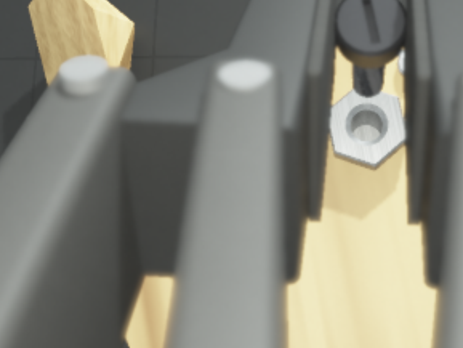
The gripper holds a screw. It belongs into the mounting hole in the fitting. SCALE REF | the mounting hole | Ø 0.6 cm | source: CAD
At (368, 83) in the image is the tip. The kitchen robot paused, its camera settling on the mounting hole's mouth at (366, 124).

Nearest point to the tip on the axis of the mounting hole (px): (368, 80)
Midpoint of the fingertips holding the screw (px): (371, 9)
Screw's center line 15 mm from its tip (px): (369, 47)
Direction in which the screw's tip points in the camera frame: [-0.01, 0.36, 0.93]
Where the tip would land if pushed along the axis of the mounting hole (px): (366, 126)
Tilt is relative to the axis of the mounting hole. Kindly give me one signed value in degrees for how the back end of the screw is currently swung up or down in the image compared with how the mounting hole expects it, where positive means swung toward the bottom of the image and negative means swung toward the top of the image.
-3°
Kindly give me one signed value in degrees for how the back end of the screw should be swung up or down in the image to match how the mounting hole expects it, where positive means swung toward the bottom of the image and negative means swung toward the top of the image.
+3°
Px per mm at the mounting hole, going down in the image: 5.3
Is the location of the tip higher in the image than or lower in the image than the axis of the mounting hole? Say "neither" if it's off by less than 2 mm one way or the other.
neither
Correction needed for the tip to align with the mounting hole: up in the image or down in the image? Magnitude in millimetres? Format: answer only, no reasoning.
0 mm
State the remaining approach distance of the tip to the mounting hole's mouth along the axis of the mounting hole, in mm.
Unclear when looking along the axis: probably 26 to 44 mm. A look from the side would settle it.
